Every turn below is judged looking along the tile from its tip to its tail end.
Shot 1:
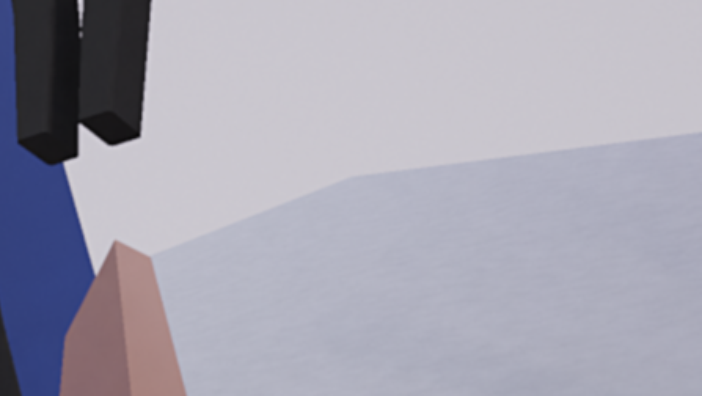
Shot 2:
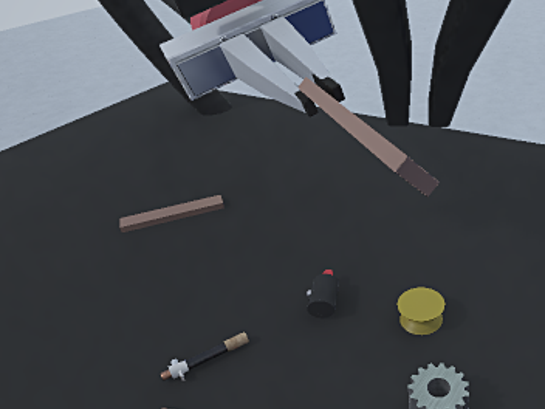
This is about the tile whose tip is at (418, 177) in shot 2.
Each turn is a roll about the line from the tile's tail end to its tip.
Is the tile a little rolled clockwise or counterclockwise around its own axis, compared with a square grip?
Counterclockwise
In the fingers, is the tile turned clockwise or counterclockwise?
Counterclockwise
